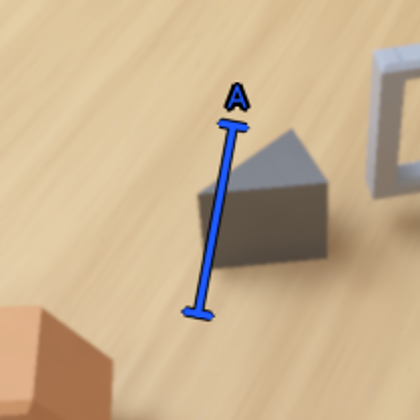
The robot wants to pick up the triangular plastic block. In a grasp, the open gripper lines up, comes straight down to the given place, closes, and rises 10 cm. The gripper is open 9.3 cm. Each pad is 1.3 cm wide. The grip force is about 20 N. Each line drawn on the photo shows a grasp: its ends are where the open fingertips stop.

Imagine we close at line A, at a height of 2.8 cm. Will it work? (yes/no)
yes
